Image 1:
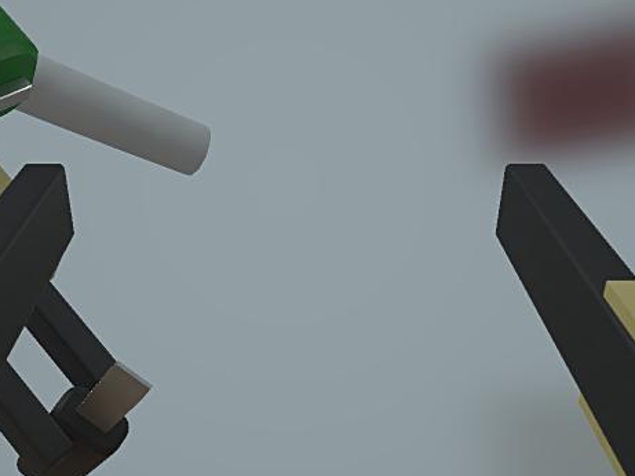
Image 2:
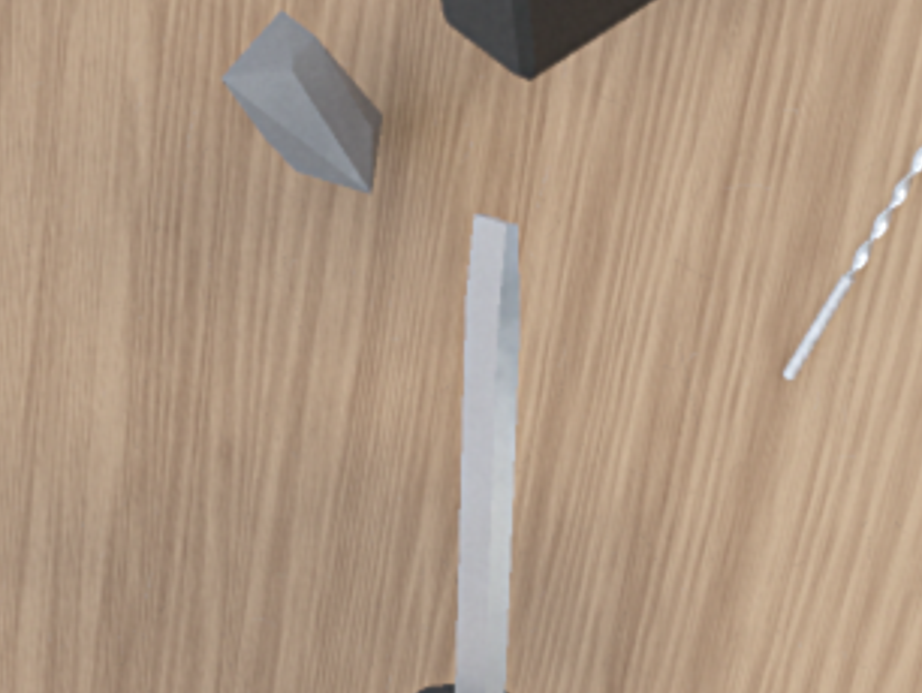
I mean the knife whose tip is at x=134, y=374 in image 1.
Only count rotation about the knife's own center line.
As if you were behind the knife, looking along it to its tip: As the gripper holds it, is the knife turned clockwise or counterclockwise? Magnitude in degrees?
15° clockwise

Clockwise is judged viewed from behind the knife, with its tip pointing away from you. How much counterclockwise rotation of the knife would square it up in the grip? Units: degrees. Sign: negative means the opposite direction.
+15

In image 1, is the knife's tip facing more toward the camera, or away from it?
toward
